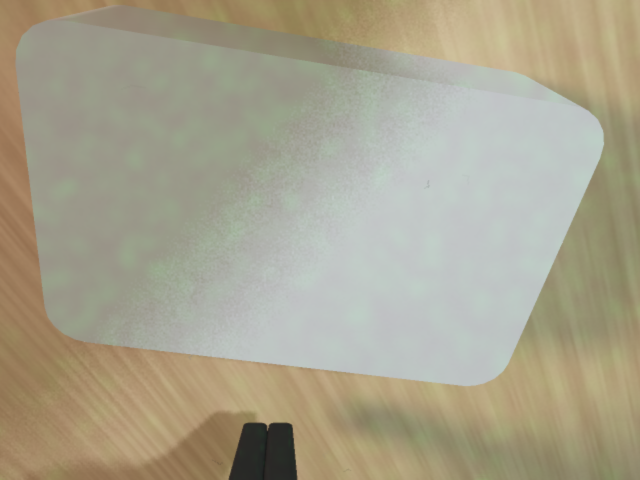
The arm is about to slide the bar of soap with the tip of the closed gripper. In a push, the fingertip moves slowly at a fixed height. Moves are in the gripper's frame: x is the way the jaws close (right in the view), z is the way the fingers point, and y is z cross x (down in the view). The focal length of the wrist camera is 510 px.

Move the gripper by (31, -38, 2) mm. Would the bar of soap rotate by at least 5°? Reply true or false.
true

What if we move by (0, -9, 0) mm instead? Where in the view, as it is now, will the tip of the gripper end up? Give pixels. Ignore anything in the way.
(267, 411)
